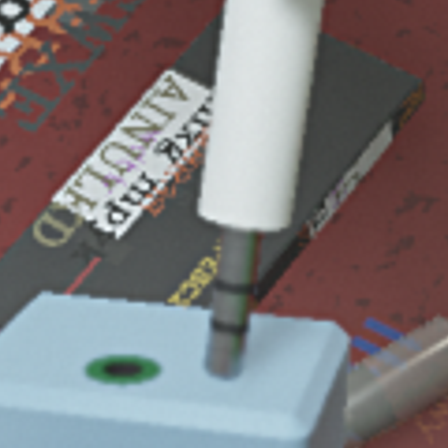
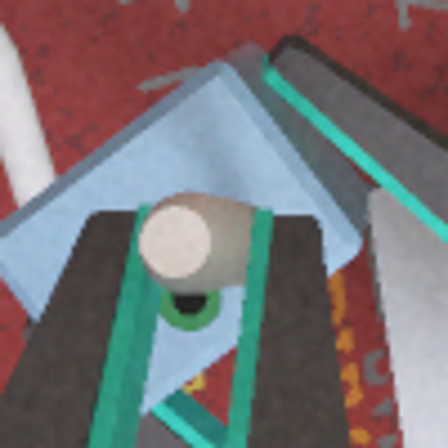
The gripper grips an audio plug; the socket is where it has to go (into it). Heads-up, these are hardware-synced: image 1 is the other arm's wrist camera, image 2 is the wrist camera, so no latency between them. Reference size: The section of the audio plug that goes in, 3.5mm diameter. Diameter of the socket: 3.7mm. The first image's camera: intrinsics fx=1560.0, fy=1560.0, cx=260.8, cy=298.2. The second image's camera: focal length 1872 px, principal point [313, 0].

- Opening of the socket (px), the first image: [122, 369]
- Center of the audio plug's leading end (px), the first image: [222, 375]
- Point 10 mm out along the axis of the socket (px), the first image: [122, 261]
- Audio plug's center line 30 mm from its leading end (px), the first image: [271, 28]
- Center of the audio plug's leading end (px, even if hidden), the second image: [256, 245]
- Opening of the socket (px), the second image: [189, 298]
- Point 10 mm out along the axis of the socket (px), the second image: [176, 317]
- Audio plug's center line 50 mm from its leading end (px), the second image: [186, 242]
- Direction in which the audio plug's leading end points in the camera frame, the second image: [0.08, 0.13, 0.99]
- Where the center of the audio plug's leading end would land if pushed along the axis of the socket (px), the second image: [256, 244]
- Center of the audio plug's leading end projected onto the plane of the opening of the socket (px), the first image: [222, 379]
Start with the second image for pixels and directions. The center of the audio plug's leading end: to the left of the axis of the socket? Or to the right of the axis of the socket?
Right
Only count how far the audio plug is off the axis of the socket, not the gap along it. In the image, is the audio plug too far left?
No
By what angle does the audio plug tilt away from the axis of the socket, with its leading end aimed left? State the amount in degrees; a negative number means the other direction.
-1
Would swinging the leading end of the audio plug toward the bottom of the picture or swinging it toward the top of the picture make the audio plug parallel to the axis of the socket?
Up
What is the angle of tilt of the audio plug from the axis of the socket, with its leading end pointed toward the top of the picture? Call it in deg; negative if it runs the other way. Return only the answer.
-9
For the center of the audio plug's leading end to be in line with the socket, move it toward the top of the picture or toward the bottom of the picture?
Down
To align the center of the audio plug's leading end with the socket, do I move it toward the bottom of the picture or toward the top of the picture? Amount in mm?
Down, 6 mm
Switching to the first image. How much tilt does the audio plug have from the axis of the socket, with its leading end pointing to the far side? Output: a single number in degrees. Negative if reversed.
-7
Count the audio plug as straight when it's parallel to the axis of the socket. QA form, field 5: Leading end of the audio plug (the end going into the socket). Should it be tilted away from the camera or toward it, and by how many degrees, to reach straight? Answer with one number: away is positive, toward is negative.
7°
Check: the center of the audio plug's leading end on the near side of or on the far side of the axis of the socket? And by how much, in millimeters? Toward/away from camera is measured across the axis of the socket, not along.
Near side, 2 mm
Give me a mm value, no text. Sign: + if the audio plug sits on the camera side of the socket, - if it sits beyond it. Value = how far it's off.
2
